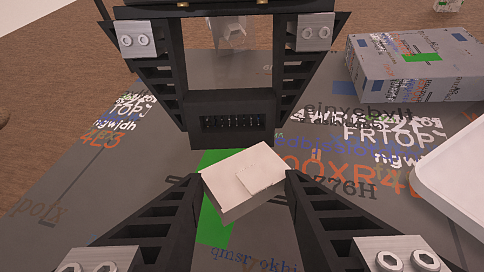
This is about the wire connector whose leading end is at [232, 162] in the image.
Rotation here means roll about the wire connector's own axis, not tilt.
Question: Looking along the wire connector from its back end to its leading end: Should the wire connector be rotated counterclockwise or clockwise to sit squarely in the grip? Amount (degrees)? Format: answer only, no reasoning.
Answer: Counterclockwise, 4 deg

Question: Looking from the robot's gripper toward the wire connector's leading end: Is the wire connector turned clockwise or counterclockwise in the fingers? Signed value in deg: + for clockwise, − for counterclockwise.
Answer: 4
